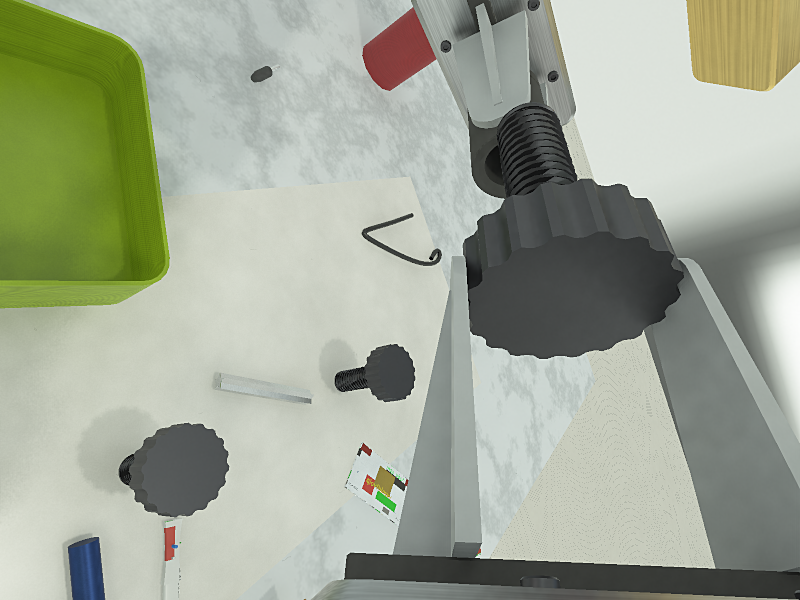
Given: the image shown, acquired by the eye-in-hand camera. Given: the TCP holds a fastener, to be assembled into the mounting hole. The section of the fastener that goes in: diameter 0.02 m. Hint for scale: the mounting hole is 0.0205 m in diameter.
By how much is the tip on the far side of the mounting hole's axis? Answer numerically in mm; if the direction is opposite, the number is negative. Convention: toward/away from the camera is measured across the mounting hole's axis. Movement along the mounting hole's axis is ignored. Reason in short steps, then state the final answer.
Tip at [527, 129], mounting hole at [513, 167]
Gap along the axis ≈ 6.0 mm
Pushed straight in, it lands at [525, 118]
Its miss has a component of 44.5 px to the near side
Scale that way ≈ 2.45 px/mm
Offset = 44.5 / 2.45 = 18.2 mm
So: -18.2
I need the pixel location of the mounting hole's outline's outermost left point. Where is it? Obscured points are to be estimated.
[485, 173]
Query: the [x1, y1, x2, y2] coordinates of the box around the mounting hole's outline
[484, 142, 542, 189]
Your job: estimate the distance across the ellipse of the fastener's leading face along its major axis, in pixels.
60 px
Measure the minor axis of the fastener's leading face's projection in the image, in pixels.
48 px
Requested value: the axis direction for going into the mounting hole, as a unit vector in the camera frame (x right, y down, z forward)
[0.05, -0.80, 0.60]
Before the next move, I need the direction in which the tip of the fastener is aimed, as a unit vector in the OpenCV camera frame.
[0.02, -0.80, 0.61]
